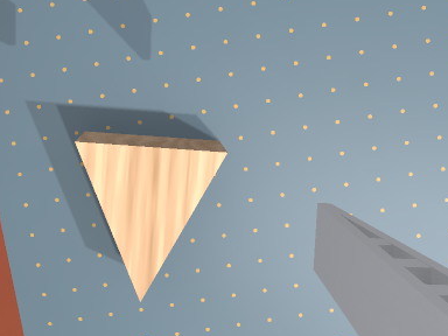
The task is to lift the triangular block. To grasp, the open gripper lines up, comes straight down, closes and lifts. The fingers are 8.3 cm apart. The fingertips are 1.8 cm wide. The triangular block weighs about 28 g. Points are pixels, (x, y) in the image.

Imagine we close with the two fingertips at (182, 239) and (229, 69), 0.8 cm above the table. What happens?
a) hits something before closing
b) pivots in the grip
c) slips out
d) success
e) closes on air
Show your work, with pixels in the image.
Way in: a finger hits the triangular block at (165, 248).
Answer: a
